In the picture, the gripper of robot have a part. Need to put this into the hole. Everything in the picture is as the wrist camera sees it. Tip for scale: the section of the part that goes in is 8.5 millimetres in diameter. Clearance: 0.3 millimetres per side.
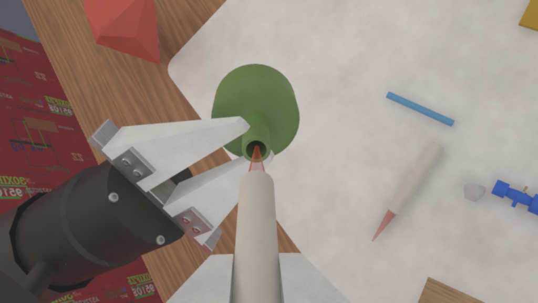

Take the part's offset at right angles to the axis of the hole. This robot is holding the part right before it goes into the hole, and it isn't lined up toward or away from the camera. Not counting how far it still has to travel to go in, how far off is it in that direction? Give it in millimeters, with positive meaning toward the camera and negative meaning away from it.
+3 mm
